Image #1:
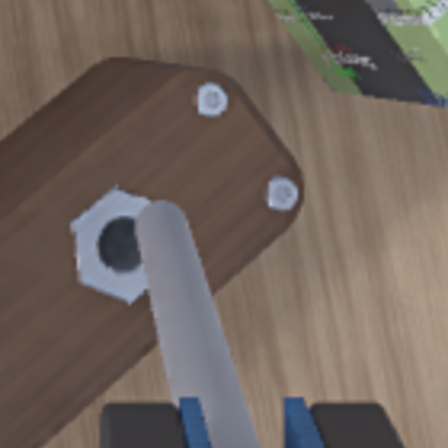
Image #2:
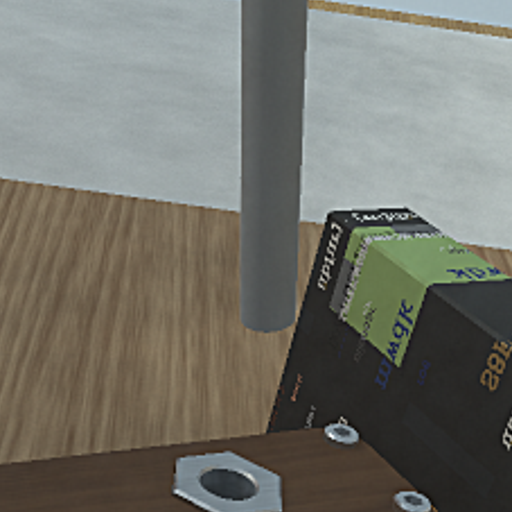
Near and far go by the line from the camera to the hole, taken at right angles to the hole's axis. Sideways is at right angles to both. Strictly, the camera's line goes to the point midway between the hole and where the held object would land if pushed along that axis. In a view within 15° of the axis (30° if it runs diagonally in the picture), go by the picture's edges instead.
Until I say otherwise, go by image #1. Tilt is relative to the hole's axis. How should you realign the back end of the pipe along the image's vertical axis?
Tilt it up
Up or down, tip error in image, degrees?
Up 13.9°
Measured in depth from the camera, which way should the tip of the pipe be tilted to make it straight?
Toward the camera
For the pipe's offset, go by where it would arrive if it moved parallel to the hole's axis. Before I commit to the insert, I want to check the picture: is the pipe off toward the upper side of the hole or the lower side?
It's off toward the upper side in the picture.
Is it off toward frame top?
Yes
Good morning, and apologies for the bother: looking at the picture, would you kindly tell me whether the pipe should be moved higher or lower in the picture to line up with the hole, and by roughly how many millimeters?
Lower, by 4.5 mm
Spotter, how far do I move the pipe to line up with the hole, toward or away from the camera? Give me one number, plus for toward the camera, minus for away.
-3.2 mm
